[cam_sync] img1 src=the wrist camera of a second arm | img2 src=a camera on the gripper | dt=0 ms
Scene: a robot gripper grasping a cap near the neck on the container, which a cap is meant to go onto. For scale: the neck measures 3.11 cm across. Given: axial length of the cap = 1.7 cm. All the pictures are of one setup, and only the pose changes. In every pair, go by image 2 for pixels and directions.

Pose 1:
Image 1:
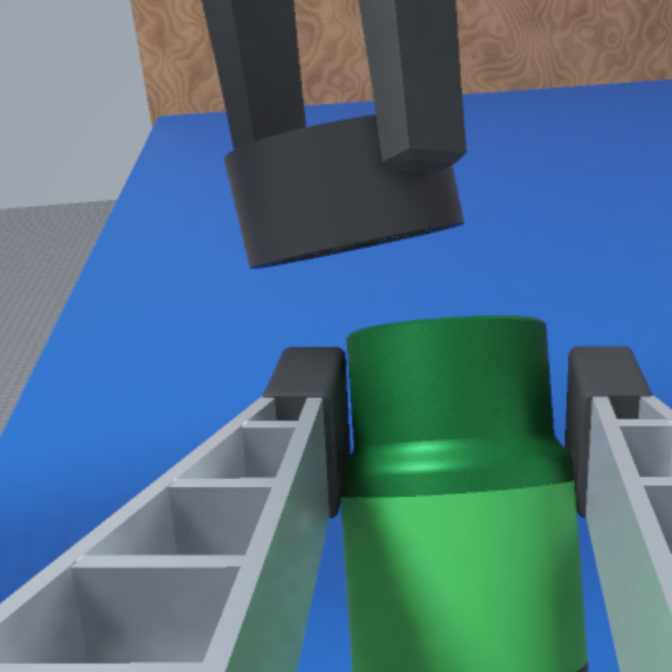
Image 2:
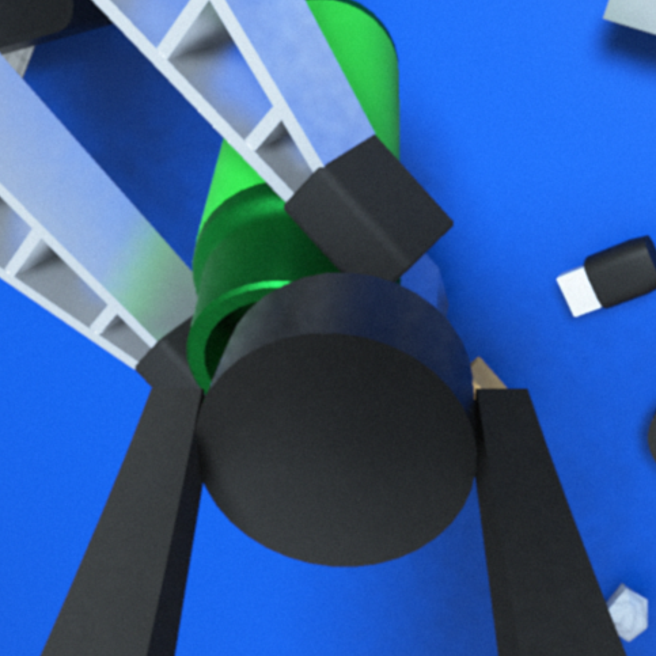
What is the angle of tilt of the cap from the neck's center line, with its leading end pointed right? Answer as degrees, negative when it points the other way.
4.4
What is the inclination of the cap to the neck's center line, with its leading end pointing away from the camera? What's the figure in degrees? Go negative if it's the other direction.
12.3
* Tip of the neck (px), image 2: (286,363)
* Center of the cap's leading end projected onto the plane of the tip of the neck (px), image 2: (350,321)

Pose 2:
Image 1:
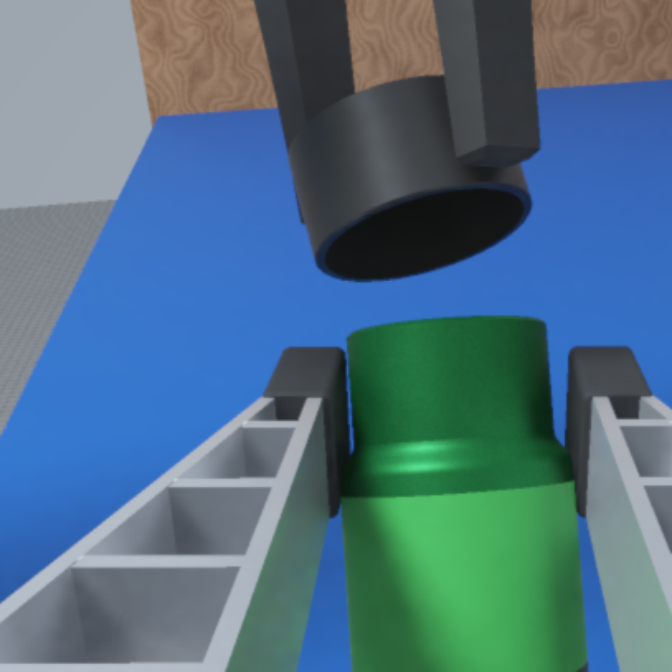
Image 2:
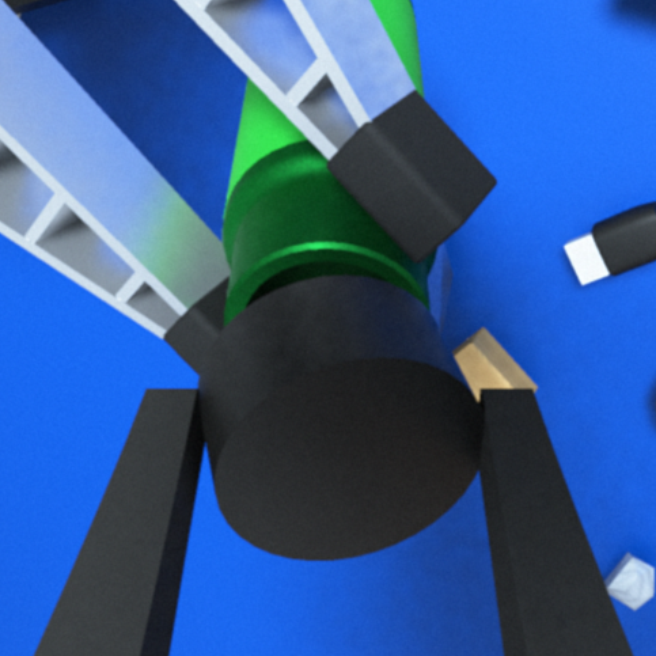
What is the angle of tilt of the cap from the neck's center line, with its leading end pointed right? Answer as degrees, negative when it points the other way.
-14.0
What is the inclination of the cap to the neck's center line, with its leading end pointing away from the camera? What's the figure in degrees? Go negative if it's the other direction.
4.5
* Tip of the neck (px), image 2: (327,329)
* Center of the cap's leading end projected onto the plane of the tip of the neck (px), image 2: (326,313)

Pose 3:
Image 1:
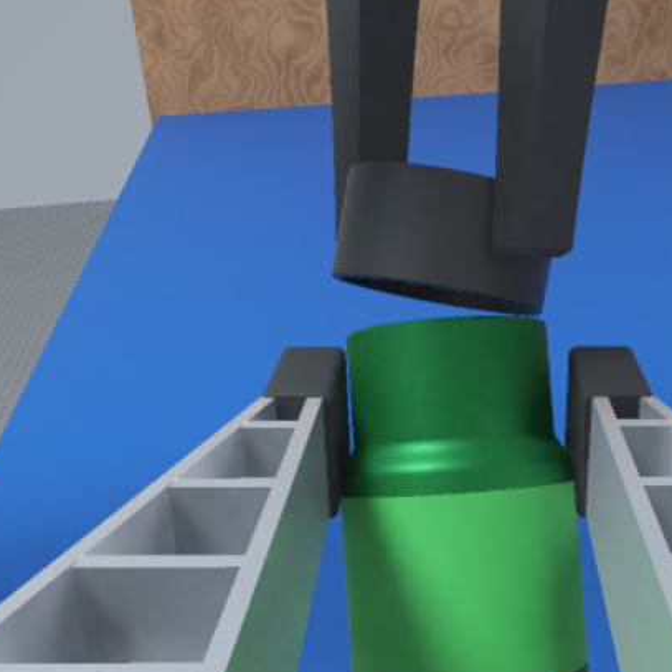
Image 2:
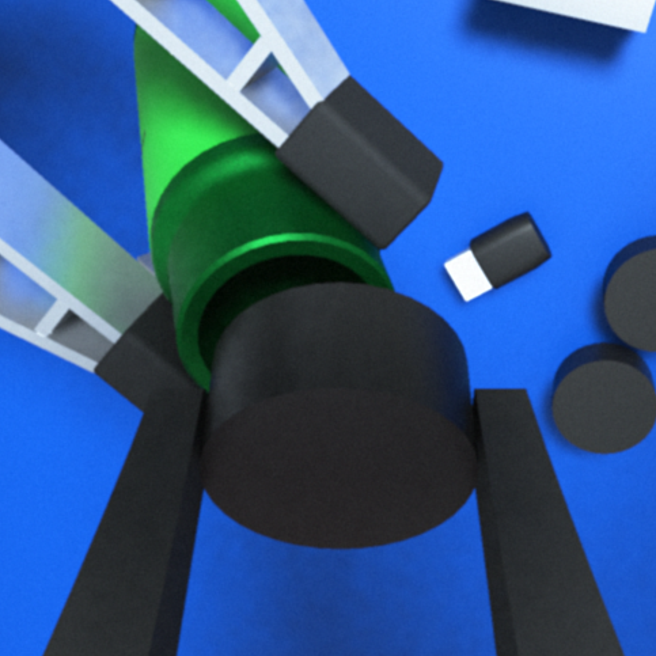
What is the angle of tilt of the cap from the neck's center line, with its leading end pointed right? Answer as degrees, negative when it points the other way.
13.2
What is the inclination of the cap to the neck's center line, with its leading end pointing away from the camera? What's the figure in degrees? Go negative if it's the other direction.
-6.5
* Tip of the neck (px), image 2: (290,332)
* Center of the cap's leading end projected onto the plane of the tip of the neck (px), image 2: (332,346)

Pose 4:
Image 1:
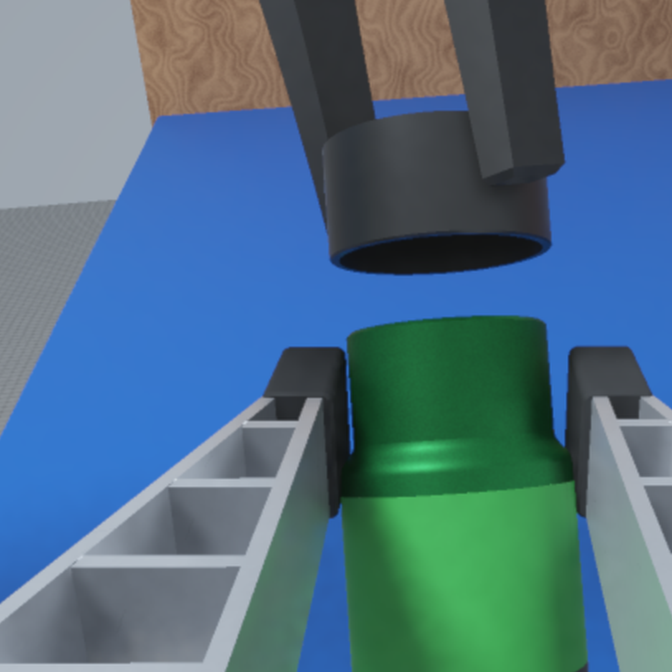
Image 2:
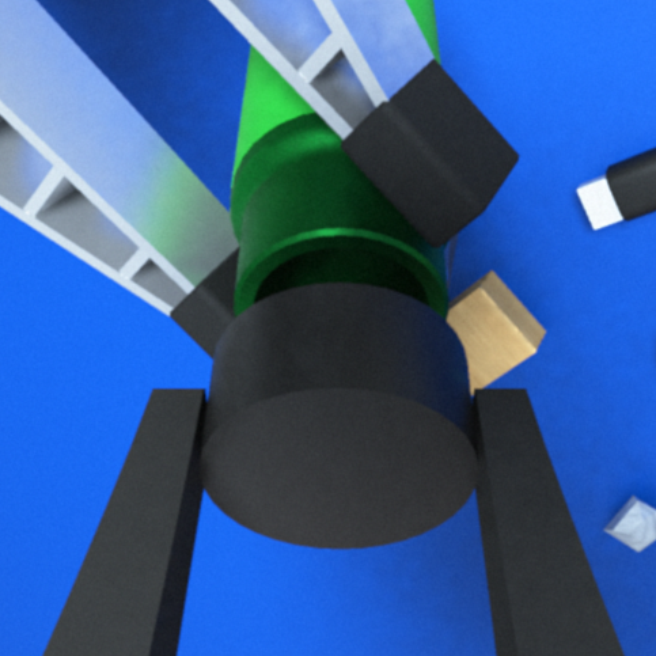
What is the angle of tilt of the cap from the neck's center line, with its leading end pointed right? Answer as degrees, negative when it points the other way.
0.0
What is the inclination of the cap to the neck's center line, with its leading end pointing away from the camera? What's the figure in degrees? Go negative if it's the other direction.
0.0
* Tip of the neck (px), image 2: (341,314)
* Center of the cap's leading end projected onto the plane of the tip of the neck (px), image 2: (341,314)

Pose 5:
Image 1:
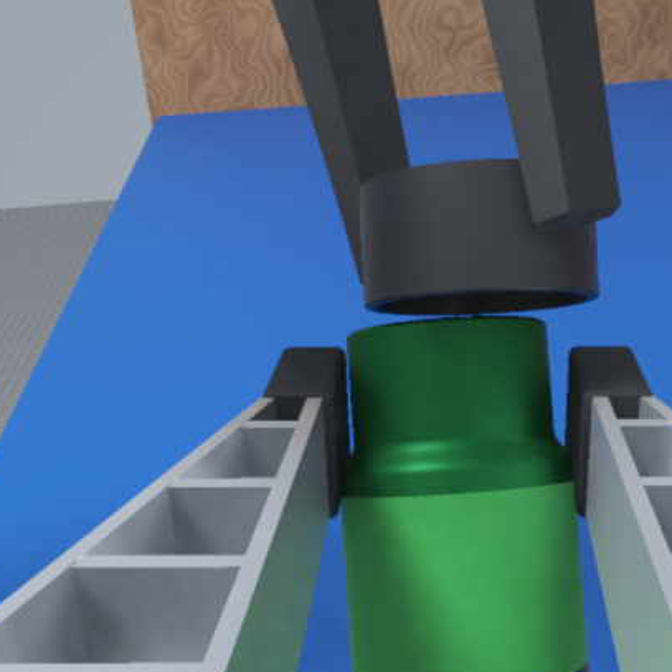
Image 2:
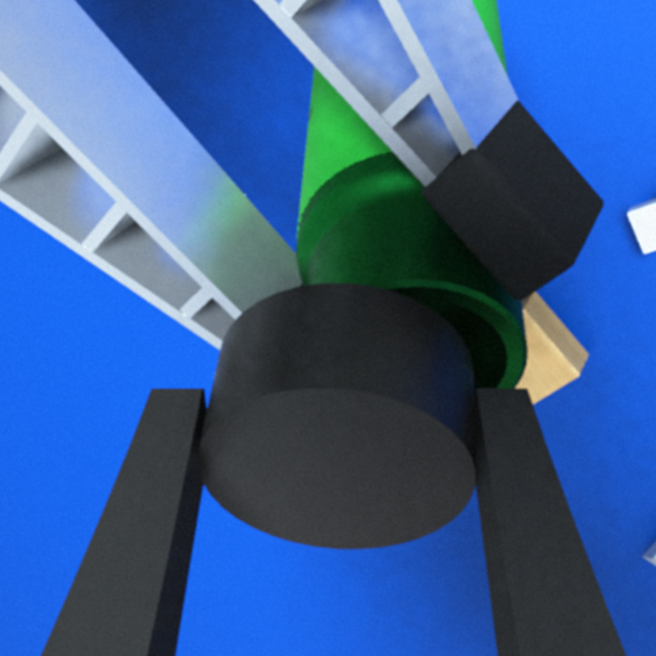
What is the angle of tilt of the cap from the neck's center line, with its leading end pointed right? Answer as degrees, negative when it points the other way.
2.2
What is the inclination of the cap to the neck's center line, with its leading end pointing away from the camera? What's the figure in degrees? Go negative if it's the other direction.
-0.1
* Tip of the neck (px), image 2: (414,364)
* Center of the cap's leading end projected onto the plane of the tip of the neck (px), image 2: (346,360)
